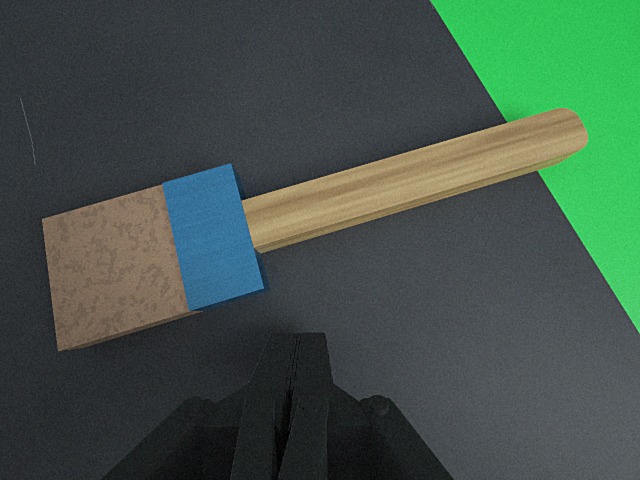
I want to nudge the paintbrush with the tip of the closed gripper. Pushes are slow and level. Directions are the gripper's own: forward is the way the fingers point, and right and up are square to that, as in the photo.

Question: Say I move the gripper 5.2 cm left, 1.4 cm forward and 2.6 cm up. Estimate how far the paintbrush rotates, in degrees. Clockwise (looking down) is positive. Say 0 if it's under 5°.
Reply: 12

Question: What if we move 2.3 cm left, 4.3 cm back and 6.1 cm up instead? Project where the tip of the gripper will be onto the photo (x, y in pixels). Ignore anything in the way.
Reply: (121, 194)

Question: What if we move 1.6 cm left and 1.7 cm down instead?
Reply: (256, 400)
